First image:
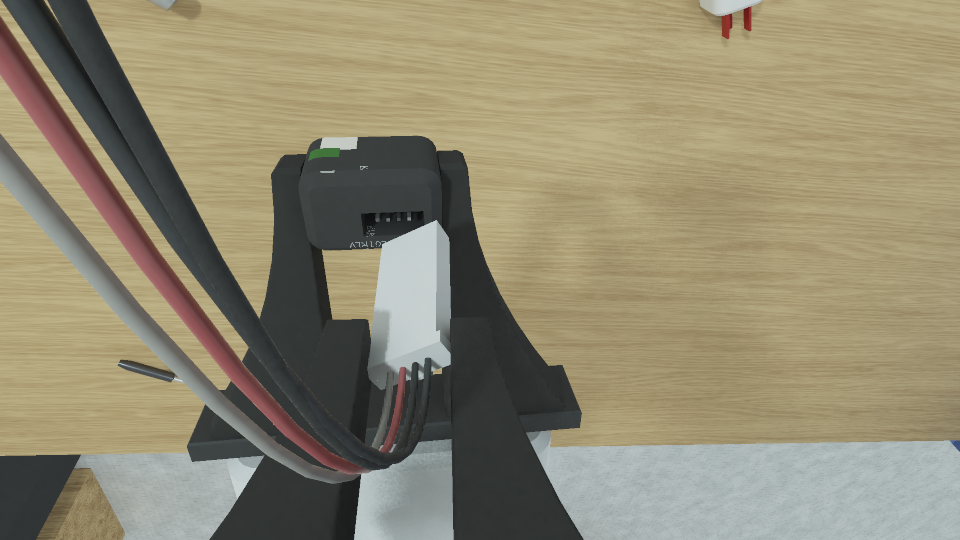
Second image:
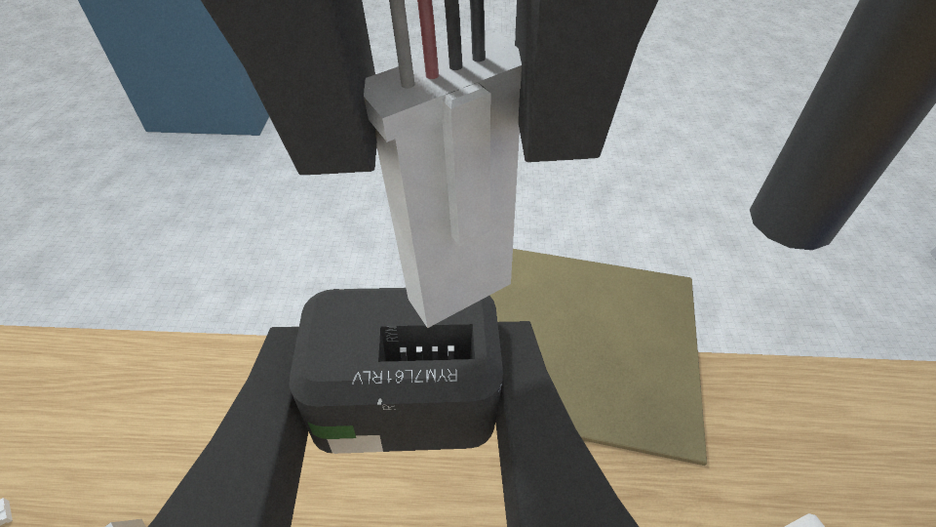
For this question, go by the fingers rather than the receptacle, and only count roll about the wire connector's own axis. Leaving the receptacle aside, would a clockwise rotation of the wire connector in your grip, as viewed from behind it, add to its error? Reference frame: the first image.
No
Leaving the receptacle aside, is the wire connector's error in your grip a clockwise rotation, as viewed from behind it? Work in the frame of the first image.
No
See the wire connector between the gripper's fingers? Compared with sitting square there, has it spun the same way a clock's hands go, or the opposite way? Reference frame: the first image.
It has spun the opposite way to a clock's hands, by 29°.
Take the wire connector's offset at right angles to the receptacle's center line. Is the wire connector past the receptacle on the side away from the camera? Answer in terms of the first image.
No
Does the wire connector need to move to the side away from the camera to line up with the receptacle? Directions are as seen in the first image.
Yes
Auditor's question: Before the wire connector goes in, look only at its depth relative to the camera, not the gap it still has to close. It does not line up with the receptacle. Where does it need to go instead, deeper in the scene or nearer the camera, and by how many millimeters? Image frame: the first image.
Deeper in the scene, 2 mm
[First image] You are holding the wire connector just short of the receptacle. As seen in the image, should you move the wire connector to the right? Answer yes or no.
No
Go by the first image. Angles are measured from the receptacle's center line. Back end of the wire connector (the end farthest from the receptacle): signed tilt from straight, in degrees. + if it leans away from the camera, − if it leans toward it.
3°
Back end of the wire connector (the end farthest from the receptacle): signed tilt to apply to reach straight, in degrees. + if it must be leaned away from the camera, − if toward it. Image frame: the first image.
-3°
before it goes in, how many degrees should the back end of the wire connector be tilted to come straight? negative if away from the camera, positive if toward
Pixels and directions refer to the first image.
+3°
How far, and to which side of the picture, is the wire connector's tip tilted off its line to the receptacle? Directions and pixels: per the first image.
4° to the right
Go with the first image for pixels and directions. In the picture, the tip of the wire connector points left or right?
right
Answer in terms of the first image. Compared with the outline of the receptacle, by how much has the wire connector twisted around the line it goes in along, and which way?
Anticlockwise, 29°.
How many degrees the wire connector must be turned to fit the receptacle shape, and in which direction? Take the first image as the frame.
29° clockwise
